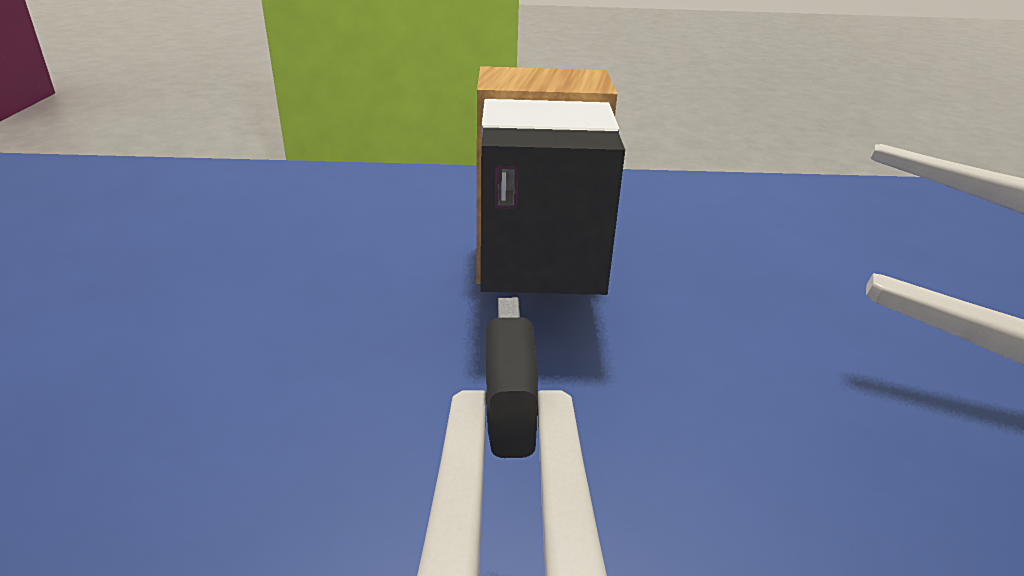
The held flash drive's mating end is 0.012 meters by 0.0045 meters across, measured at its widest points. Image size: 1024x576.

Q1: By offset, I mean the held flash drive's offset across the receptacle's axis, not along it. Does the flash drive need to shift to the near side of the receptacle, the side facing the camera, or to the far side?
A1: far
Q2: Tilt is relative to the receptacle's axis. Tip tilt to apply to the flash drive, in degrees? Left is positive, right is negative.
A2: -1.8°
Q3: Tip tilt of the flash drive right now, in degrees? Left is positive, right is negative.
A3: +1.8°
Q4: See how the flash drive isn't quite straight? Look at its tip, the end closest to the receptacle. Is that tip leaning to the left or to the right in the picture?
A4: Left
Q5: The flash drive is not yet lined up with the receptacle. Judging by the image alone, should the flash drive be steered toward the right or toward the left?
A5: Toward the left
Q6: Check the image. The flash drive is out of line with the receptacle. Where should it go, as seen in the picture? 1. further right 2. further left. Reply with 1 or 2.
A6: 2
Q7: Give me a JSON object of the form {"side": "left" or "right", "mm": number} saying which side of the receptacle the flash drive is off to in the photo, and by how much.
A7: {"side": "right", "mm": 0.9}
